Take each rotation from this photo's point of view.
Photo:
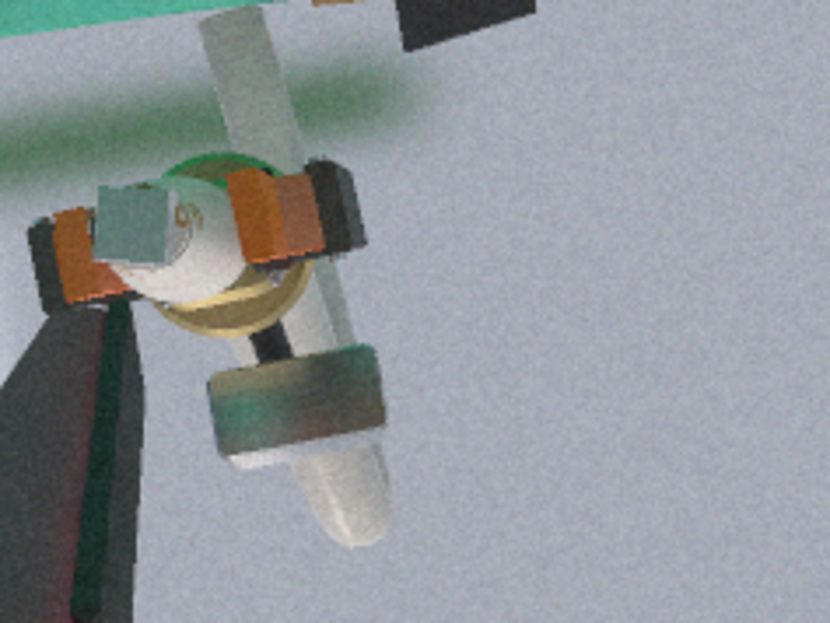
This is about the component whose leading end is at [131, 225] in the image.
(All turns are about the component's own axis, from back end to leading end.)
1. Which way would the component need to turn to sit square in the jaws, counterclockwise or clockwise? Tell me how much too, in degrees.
counterclockwise, 16°

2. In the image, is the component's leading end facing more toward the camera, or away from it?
toward
